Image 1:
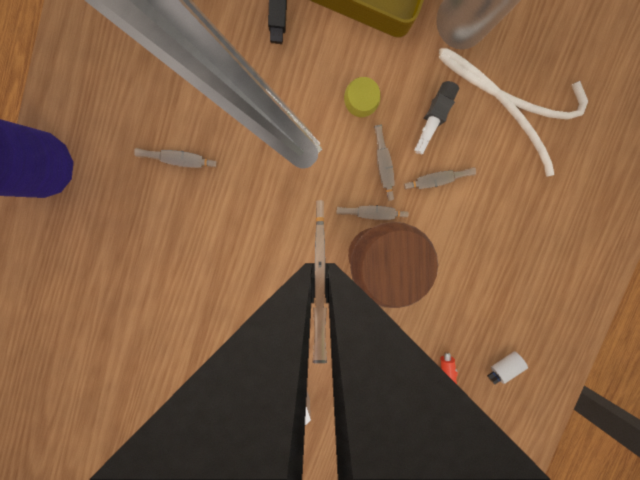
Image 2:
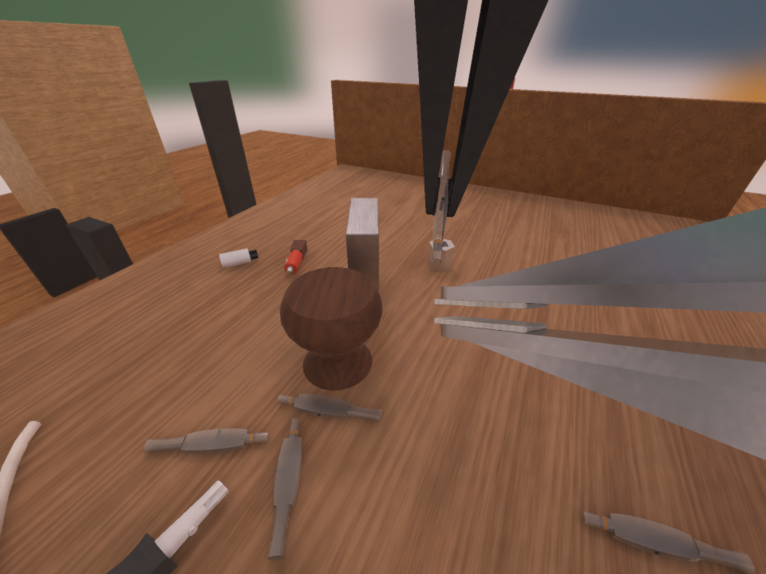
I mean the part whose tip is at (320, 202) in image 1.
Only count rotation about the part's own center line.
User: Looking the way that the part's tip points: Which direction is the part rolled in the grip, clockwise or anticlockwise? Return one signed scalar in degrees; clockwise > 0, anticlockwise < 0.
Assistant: 0

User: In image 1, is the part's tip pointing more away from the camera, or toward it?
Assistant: Away
